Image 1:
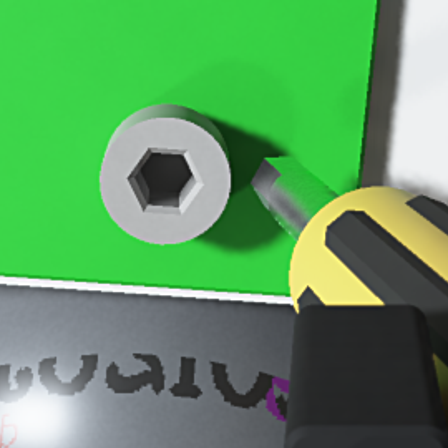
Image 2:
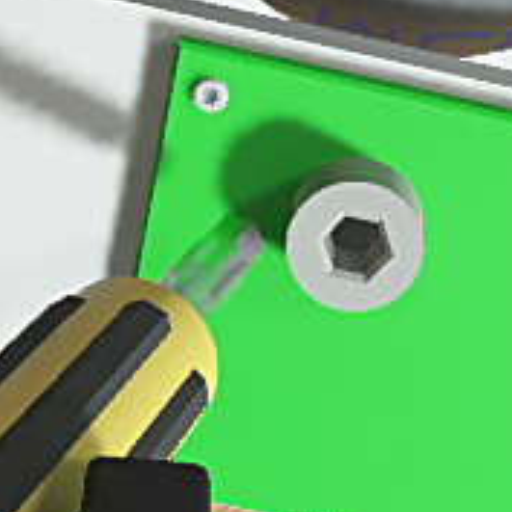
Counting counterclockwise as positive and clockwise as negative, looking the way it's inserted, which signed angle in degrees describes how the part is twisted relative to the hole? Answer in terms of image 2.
6°
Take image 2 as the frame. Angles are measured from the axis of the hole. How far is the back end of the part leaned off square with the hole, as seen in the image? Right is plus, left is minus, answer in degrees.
-11°
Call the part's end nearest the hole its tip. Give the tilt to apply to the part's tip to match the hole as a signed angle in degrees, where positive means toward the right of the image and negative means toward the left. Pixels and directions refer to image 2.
-11°
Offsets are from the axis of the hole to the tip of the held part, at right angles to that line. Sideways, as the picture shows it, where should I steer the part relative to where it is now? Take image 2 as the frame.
Further right
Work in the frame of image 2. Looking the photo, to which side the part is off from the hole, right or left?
Left
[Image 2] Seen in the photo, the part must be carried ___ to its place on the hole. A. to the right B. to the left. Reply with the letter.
A
